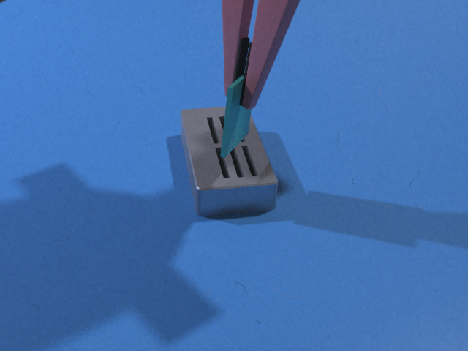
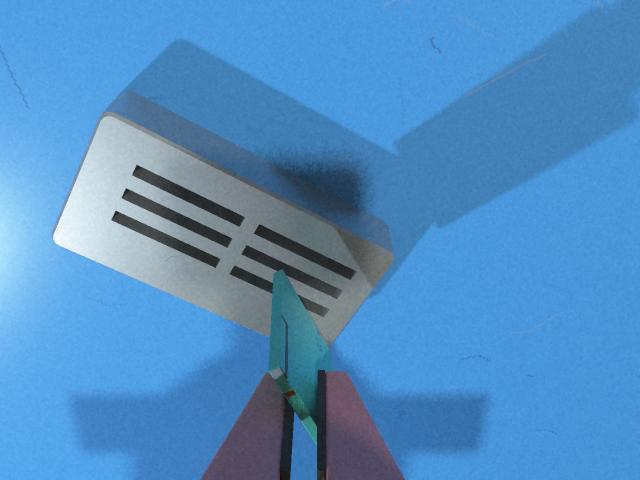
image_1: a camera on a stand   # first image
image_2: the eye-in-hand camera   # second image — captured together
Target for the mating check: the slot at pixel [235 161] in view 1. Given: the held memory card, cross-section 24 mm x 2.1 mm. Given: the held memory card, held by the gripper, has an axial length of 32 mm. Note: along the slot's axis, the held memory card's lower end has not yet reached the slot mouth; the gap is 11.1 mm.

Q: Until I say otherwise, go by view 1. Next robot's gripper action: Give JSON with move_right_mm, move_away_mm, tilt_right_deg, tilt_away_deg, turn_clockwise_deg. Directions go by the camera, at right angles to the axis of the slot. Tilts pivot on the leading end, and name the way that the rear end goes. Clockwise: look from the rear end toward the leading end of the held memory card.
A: {"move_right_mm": 0.8, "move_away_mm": 4.2, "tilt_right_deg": -5, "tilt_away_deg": -1, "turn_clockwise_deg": -35}
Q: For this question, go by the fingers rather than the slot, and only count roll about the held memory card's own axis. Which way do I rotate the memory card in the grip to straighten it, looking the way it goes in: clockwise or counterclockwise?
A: clockwise
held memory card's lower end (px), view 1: (234, 145)
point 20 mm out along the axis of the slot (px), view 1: (237, 122)
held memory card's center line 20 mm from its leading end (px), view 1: (239, 103)
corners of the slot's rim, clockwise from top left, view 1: (228, 146), (234, 146), (244, 176), (237, 177)
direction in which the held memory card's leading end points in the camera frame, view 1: [-0.11, 0.82, 0.56]
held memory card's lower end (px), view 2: (303, 314)
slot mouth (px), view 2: (292, 272)
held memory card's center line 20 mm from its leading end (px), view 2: (305, 374)
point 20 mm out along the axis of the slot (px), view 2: (289, 328)
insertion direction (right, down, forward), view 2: [0.00, -0.51, 0.86]
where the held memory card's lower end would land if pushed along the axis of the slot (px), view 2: (304, 284)
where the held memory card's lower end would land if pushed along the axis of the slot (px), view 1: (233, 166)
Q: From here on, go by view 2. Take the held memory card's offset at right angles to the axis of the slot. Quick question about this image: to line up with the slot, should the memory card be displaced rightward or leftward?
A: It should be displaced leftward.
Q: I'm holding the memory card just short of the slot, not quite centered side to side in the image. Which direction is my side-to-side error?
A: Rightward.
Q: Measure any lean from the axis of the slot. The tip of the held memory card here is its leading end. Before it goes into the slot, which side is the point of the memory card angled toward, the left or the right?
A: It's angled toward the left.
